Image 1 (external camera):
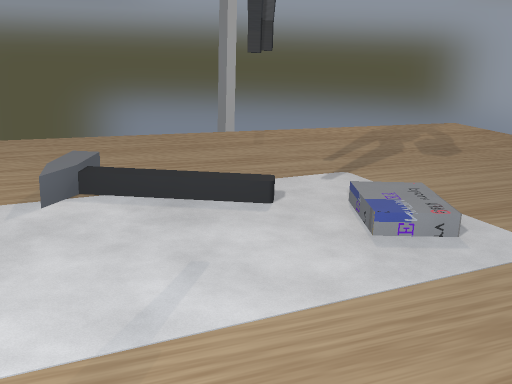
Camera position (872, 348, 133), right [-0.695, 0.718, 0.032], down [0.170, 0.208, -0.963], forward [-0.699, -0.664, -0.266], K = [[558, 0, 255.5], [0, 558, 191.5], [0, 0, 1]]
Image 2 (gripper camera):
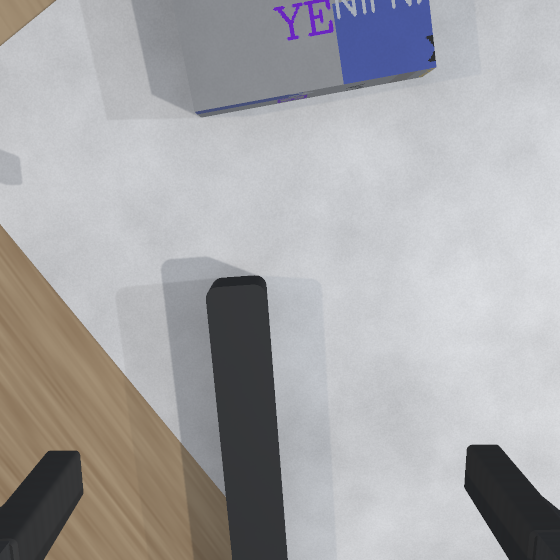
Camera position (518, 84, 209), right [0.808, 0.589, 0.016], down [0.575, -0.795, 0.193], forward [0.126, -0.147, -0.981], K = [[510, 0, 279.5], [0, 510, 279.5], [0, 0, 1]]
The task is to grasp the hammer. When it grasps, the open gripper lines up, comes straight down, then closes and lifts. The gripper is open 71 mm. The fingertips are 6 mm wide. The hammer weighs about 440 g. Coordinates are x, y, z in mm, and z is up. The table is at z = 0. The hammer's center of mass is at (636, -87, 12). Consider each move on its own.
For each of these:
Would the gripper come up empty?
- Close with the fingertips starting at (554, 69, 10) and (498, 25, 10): Yes
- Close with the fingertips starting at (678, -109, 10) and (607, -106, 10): Yes
